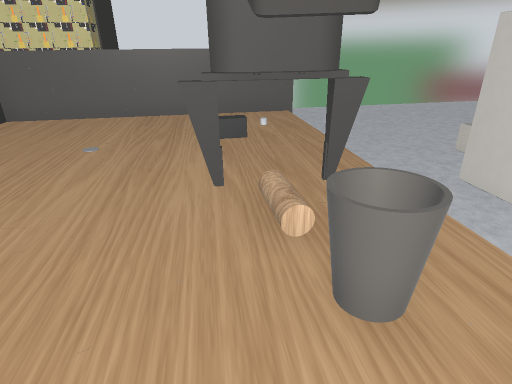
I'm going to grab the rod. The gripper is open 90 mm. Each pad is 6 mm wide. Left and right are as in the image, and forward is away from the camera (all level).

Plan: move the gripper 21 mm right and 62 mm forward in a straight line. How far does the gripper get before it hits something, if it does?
All the way
